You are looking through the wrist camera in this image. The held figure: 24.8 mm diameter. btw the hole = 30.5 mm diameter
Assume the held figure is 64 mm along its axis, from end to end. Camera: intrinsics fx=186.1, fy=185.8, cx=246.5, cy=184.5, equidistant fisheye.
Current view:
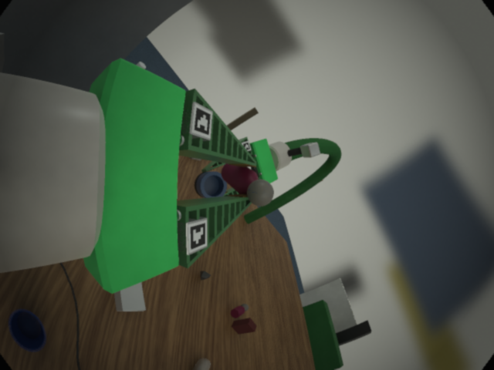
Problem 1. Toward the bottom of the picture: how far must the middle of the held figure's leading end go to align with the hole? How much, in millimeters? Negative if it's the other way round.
18

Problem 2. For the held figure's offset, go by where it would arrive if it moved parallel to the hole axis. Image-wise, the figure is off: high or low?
High

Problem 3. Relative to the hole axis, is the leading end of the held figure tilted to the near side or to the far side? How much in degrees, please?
Near side, 1°

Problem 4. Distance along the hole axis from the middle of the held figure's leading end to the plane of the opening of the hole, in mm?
Hard to tell from this far: probably 56 to 84 mm. A closer look would settle it.
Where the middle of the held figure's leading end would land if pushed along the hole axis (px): (207, 172)
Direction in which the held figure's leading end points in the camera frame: [-0.51, -0.39, 0.77]
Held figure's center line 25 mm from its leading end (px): (243, 180)
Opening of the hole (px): (214, 185)

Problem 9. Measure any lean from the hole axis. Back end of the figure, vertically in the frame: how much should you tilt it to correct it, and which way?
20°, up

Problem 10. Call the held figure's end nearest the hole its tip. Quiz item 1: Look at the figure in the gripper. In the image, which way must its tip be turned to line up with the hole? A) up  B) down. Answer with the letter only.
B
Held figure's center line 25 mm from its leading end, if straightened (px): (244, 170)

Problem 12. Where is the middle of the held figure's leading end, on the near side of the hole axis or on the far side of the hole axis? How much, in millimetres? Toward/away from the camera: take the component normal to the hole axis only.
Near side, 10 mm

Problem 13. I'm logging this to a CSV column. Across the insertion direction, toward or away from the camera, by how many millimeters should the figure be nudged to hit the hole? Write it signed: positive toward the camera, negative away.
-10
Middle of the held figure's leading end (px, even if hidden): (231, 171)
